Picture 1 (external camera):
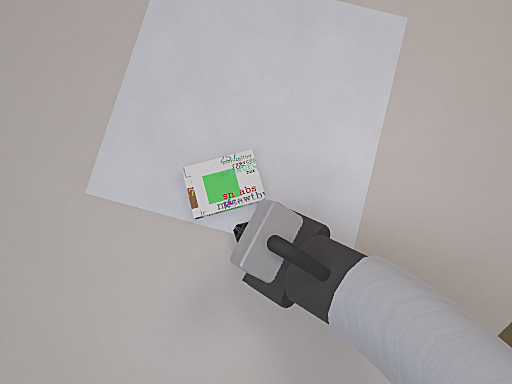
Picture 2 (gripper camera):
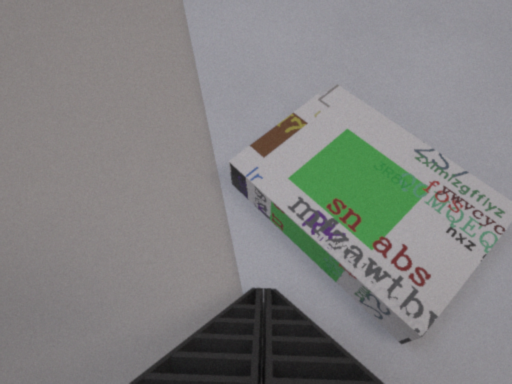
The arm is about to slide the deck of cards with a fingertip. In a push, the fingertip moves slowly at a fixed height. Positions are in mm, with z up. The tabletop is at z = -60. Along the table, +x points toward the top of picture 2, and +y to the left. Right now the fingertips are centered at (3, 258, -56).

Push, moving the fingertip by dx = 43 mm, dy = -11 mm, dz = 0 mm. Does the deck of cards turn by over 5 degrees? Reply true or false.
true

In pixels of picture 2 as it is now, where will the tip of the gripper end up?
(289, 187)

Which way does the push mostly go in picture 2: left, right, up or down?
up

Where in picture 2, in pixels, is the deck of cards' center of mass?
(363, 195)
